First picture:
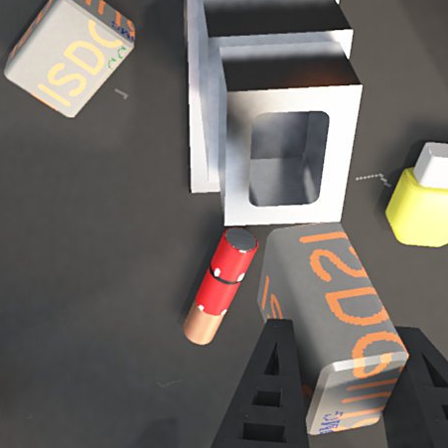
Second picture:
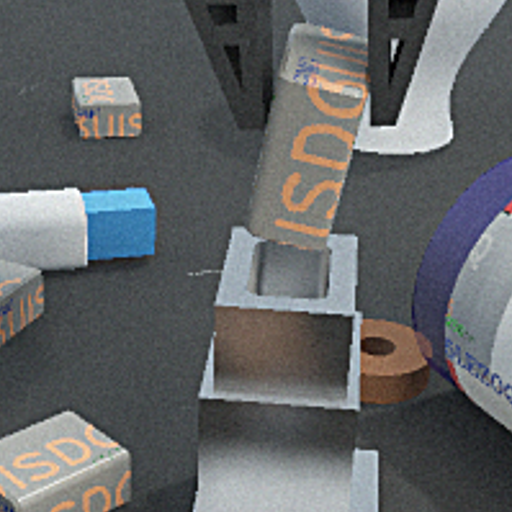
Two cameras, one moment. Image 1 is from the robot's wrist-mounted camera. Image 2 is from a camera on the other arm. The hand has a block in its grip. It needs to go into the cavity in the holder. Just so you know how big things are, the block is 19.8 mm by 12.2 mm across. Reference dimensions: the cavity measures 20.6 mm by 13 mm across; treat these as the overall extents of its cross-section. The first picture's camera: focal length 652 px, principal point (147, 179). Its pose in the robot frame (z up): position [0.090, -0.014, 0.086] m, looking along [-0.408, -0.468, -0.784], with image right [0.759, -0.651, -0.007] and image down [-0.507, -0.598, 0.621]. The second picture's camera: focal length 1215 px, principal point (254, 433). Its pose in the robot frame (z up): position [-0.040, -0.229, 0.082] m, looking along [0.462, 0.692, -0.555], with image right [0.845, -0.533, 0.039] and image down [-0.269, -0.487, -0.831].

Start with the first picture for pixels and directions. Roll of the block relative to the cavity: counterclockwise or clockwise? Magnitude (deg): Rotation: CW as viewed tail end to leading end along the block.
Clockwise, 1.8 degrees

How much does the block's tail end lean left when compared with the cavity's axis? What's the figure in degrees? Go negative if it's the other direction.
-7.9

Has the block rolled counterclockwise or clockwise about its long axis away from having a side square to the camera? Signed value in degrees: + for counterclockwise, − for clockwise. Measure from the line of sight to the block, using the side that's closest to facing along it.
-21.8

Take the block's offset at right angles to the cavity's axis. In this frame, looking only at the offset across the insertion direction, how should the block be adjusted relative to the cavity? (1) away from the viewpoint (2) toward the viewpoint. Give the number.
2

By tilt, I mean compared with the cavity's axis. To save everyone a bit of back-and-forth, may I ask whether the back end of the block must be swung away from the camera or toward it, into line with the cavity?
Toward

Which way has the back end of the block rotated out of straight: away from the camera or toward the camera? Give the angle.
Away from the camera, 8.0°

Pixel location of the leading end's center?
(295, 261)

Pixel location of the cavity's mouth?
(287, 161)

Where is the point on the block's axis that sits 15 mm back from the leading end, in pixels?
(328, 338)

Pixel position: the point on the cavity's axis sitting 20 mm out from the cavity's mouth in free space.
(309, 240)

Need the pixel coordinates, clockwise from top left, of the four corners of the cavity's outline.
(252, 113), (331, 109), (319, 204), (248, 207)

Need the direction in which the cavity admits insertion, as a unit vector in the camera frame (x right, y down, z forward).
[0.01, -0.62, 0.78]

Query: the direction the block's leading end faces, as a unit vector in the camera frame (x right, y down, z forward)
[-0.17, -0.68, 0.72]

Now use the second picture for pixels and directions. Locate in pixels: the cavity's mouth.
(290, 268)

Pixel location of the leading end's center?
(290, 213)

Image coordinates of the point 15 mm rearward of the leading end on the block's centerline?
(312, 122)

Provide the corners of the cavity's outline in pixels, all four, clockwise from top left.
(255, 239), (332, 244), (327, 300), (244, 294)

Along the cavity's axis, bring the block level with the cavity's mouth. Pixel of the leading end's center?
(285, 297)

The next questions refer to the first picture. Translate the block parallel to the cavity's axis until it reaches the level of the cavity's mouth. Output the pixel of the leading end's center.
(282, 206)
